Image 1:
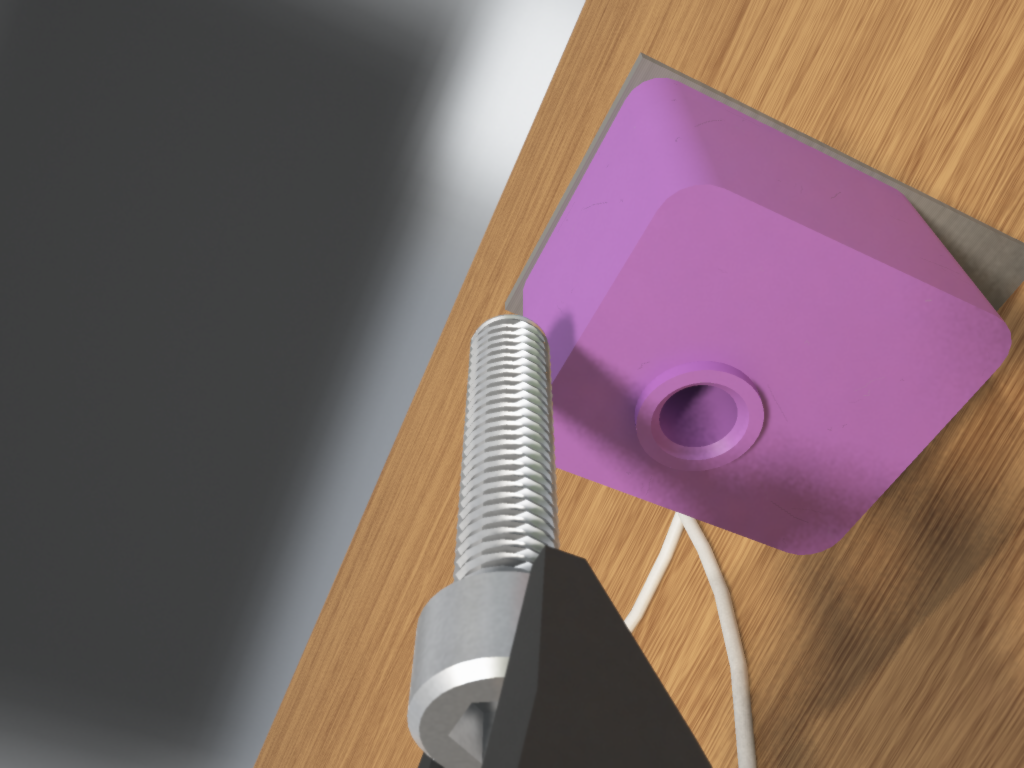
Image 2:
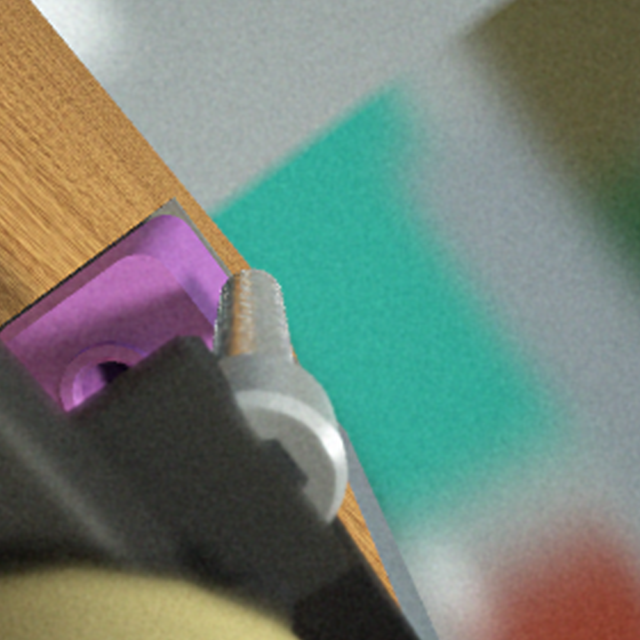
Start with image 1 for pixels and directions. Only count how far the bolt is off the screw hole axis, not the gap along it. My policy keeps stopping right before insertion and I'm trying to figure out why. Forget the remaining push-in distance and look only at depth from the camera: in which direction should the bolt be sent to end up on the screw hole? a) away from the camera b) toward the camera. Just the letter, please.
a
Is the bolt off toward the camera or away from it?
toward
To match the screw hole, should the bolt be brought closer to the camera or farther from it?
Farther
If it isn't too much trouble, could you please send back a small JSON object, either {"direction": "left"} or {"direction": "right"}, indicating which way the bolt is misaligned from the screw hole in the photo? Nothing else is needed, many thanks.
{"direction": "left"}
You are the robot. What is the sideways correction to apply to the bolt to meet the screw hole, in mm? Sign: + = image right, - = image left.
+36.2 mm
